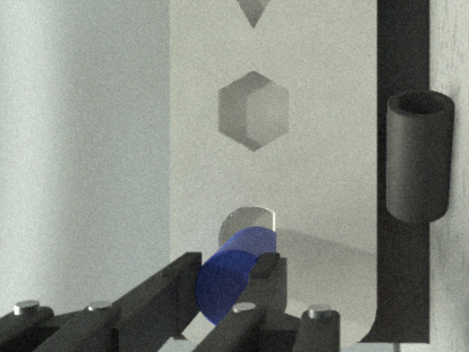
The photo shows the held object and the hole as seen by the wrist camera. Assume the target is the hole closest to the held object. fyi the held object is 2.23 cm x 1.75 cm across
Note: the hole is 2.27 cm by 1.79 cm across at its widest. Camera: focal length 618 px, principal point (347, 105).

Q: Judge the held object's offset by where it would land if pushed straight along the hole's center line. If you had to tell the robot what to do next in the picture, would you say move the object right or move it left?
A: I'd say move it left.

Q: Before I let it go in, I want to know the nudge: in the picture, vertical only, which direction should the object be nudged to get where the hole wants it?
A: Up

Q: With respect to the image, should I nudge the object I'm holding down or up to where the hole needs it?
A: up

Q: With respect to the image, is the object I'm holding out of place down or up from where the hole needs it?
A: down
